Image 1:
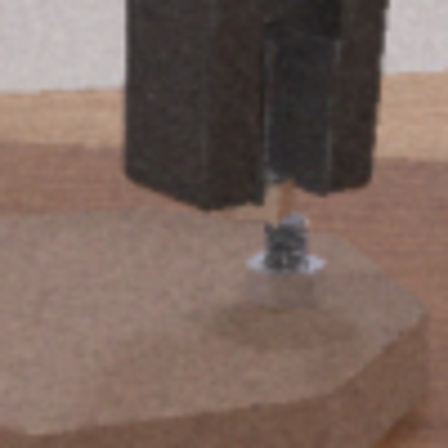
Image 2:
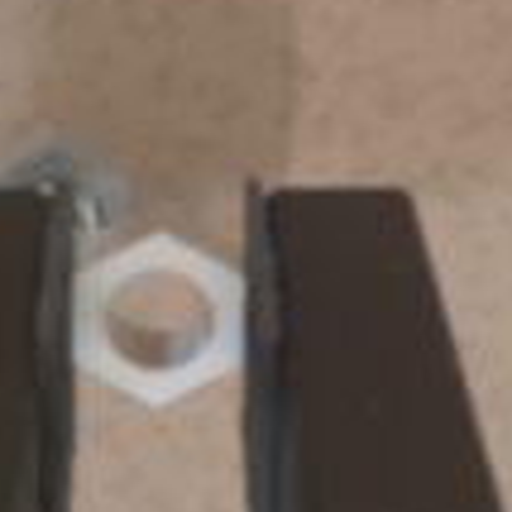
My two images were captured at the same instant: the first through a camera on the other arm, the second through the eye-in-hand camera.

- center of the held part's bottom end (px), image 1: [249, 213]
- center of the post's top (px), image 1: [285, 218]
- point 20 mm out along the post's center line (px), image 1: [286, 104]
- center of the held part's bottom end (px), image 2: [158, 282]
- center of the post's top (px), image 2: [53, 270]
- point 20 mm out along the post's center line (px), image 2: [55, 397]
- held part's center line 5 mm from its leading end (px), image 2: [158, 309]
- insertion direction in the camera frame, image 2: [-0.06, -0.37, 0.93]
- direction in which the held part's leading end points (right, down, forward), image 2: [0.00, -0.34, 0.94]
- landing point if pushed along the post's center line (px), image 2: [157, 269]
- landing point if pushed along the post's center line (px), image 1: [249, 226]
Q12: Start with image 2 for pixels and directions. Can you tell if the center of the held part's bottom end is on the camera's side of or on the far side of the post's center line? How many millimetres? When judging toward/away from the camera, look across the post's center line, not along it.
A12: 1 mm to the far side
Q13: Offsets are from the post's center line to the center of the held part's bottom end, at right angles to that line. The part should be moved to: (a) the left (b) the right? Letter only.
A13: a
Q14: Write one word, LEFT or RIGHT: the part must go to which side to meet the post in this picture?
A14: LEFT
